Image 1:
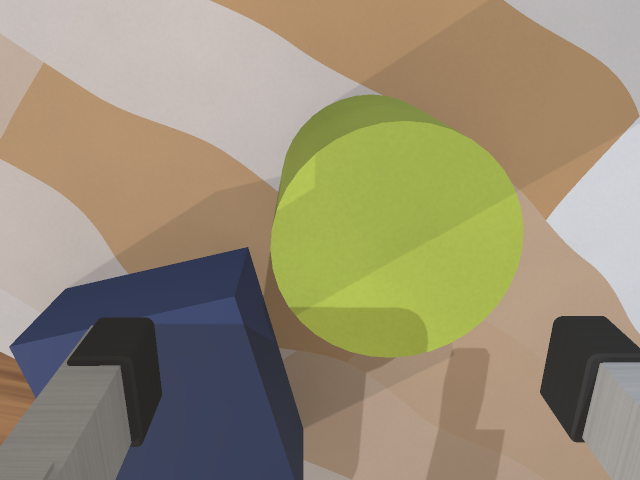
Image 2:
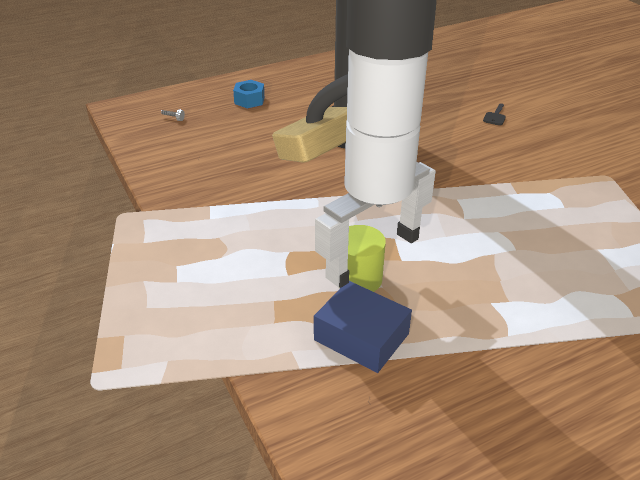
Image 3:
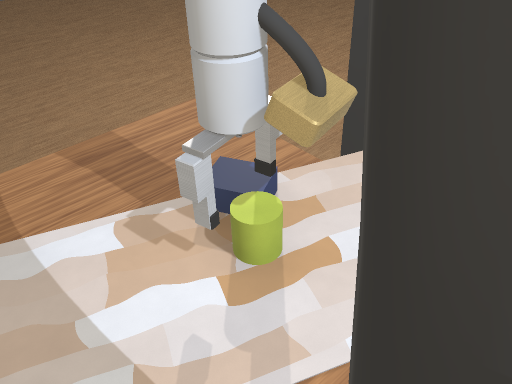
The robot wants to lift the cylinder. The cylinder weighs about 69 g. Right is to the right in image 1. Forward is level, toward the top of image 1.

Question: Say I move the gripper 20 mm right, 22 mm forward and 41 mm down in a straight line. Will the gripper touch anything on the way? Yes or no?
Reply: Yes
